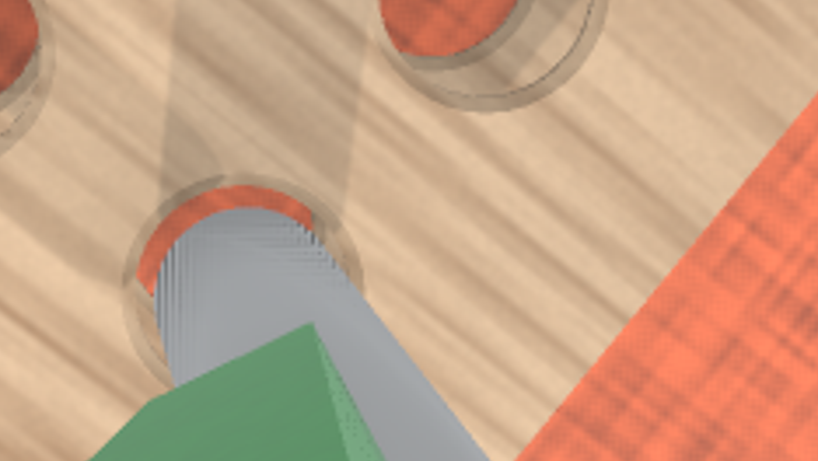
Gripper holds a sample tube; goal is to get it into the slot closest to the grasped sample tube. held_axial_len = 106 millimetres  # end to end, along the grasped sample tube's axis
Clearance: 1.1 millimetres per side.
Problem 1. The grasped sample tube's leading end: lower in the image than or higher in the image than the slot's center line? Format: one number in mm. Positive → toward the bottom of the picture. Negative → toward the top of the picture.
-0.5
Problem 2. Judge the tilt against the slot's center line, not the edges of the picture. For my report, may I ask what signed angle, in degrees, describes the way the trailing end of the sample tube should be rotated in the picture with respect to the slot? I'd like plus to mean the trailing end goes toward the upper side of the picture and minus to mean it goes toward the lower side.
-2°
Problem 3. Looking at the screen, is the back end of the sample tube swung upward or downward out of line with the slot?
upward
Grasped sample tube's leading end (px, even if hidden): (246, 298)
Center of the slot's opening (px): (243, 294)
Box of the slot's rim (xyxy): [135, 187, 350, 400]
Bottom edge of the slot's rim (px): (245, 399)
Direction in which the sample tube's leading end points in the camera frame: [-0.15, -0.25, 0.96]
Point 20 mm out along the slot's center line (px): (267, 355)
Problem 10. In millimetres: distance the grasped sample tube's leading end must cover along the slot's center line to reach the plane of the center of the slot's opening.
Can't tell exactly from nearly end-on: roughly 0 to 14 mm. A side view would settle it.
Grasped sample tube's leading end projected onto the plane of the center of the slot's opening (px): (242, 287)
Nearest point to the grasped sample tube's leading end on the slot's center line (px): (248, 306)
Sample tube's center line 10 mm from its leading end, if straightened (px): (258, 328)
